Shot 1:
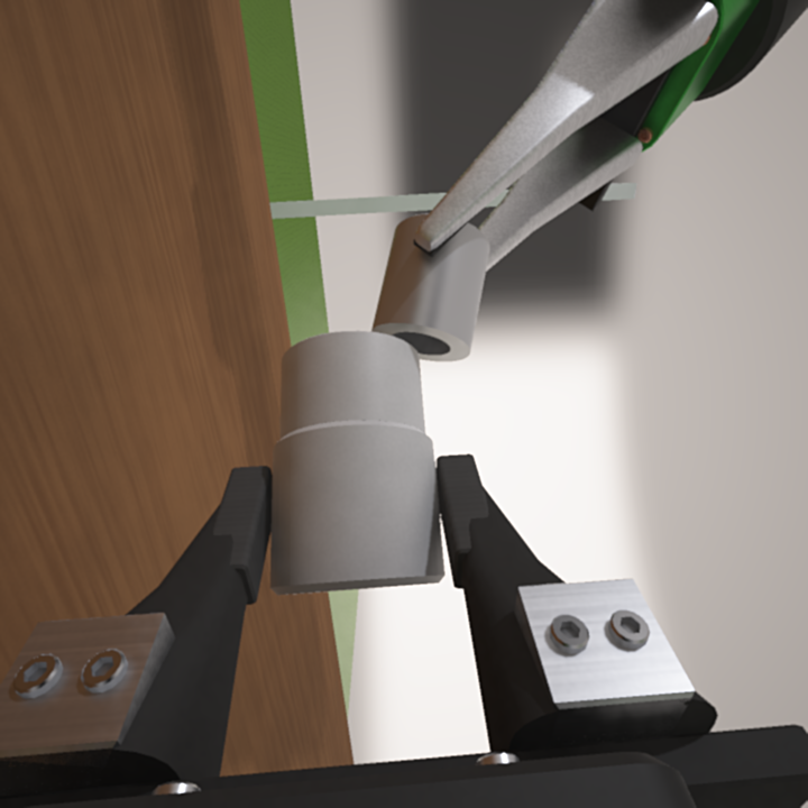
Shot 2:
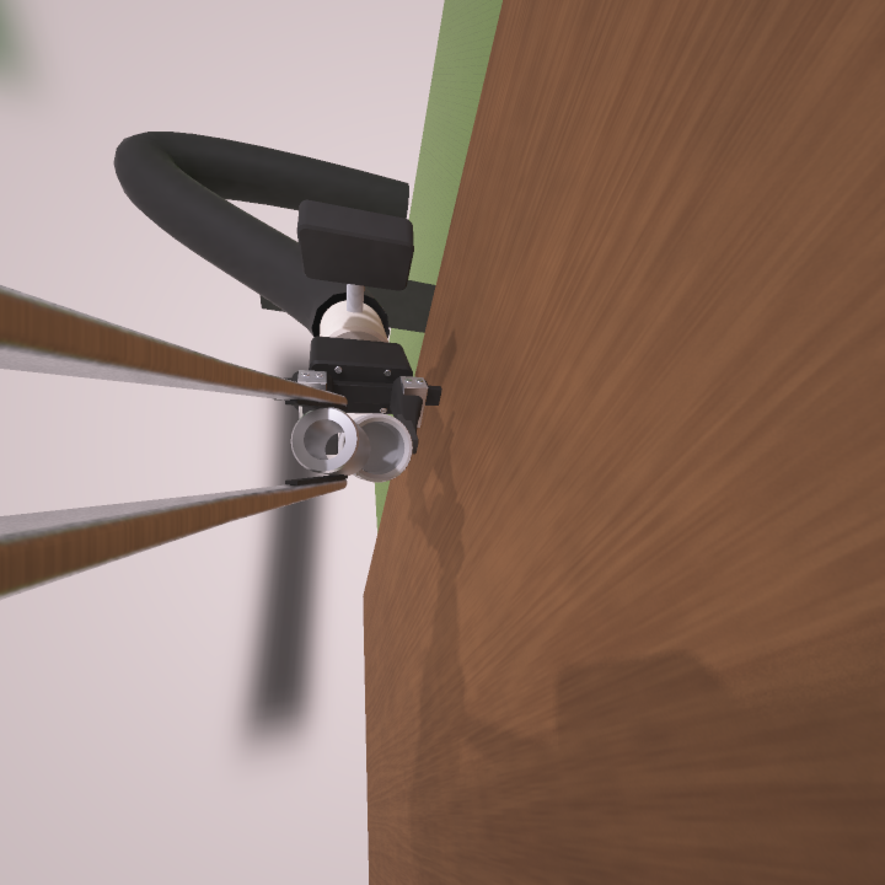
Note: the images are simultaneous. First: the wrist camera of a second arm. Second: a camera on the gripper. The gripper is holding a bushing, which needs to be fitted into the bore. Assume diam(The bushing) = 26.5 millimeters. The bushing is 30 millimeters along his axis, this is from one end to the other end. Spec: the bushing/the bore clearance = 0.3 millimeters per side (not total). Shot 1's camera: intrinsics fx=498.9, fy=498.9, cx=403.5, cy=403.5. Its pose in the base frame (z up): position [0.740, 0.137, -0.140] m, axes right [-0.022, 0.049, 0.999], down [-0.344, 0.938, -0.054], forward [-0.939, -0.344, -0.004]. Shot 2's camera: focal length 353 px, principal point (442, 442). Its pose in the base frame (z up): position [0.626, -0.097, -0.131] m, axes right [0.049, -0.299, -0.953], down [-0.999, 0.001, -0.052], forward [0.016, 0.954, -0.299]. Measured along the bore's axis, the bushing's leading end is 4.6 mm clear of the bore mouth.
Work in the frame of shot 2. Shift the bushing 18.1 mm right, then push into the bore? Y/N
No. Tilt the bushing's rear end 15.3° right and 8.2° toward the bottom of the picture, pivoting on its leading end. Then make that move, and push it straight in.
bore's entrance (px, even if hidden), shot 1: (351, 363)
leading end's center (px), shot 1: (420, 344)
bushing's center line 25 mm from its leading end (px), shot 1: (438, 258)
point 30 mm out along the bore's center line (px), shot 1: (348, 264)
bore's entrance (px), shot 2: (379, 448)
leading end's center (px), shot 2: (342, 449)
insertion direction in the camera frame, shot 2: [-0.32, 0.00, 0.95]
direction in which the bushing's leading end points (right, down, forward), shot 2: [-0.05, 0.14, 0.99]
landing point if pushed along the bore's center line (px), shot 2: (341, 448)
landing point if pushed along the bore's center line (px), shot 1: (421, 360)
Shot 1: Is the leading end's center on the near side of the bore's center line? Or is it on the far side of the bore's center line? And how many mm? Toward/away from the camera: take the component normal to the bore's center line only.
far side, 0.7 mm
